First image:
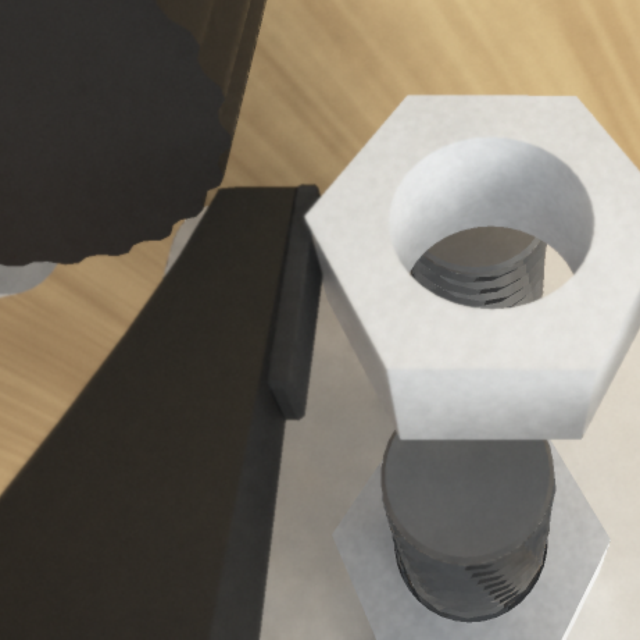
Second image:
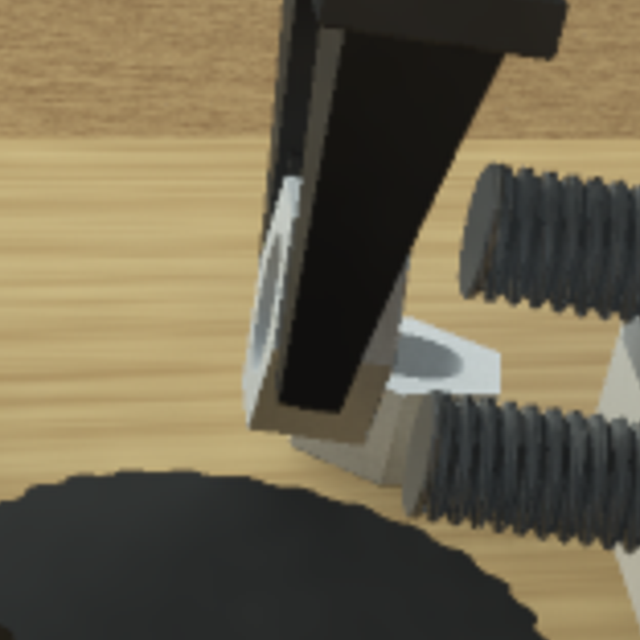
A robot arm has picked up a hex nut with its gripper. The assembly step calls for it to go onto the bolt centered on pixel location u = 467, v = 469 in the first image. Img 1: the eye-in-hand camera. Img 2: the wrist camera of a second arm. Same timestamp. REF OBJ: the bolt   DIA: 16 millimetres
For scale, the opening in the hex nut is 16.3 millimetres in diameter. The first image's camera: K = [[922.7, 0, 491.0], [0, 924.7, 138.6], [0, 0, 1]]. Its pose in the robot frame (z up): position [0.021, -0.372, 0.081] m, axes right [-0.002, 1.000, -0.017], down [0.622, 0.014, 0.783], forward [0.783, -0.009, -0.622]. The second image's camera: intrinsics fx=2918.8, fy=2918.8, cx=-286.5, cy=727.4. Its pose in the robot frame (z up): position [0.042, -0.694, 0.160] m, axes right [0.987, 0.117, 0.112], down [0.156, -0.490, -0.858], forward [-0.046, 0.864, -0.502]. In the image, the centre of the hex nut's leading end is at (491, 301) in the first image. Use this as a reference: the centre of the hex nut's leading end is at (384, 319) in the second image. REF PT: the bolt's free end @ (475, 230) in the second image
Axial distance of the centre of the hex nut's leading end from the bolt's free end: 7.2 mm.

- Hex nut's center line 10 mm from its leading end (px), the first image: (491, 241)
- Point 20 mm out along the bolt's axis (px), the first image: (462, 373)
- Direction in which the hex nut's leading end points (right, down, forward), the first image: [-0.01, 0.63, 0.78]
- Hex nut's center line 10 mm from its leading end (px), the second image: (297, 307)
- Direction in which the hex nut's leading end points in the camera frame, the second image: [0.99, 0.15, -0.05]
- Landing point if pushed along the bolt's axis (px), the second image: (446, 328)
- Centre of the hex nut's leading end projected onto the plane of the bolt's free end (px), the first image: (490, 337)
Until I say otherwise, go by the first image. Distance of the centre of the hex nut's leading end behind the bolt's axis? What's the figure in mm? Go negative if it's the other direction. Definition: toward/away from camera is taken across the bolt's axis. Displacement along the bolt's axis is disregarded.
+12.6
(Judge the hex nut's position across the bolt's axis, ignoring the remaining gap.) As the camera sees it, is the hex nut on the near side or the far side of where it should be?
the far side
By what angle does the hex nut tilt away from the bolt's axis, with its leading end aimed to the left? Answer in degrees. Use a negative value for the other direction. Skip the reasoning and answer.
0
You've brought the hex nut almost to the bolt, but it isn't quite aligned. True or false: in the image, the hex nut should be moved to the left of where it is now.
True
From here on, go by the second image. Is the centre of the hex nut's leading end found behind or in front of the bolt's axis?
Behind
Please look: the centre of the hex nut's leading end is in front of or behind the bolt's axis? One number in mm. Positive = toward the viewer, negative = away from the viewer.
-6.0
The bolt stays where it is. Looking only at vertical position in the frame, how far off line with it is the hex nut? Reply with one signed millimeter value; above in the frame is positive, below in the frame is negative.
-11.3 mm
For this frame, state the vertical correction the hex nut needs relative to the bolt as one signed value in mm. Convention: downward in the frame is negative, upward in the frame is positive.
+11.3 mm
